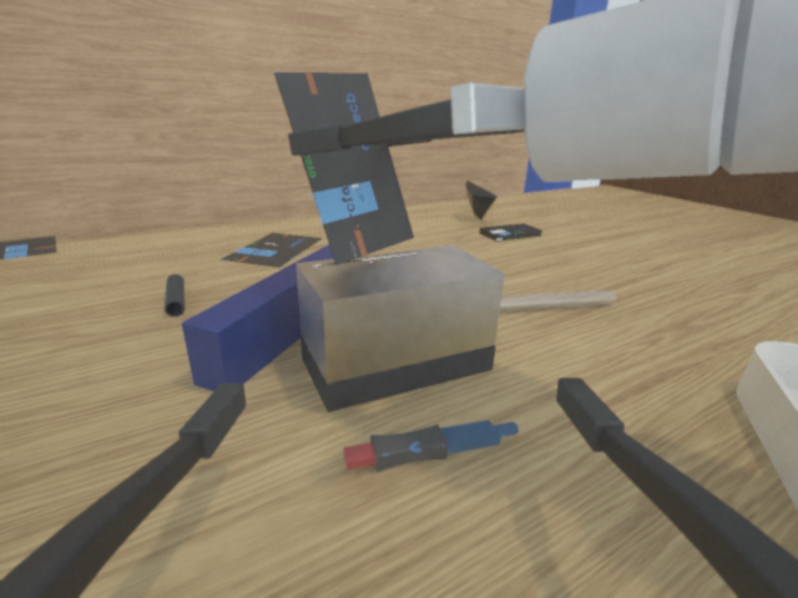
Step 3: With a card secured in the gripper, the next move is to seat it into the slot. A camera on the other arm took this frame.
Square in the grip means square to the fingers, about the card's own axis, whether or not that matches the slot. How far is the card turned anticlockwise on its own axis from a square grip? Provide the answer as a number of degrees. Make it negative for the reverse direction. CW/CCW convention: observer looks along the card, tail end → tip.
-7
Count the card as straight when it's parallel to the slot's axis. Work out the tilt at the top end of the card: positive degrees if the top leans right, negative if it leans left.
-17°
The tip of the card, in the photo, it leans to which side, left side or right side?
right
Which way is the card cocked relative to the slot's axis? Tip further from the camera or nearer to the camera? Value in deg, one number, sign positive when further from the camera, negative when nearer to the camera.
-15
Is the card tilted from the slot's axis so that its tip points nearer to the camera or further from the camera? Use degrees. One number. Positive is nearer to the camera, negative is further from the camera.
15
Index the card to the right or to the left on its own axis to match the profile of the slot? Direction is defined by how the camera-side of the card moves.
Left
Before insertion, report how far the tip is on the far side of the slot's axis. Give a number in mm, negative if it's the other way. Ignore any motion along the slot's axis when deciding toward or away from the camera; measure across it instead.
6.5
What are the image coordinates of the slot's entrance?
x=367, y=259
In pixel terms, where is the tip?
x=378, y=250
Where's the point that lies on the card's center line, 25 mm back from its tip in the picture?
x=363, y=201
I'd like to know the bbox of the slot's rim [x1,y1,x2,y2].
[314, 253, 416, 266]
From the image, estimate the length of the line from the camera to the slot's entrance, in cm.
21.7 cm
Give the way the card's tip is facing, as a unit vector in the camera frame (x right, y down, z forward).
[0.28, 0.94, 0.19]
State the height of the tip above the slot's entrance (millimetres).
2.5
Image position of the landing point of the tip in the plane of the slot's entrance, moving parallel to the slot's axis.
x=378, y=255
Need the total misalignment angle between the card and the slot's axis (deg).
23
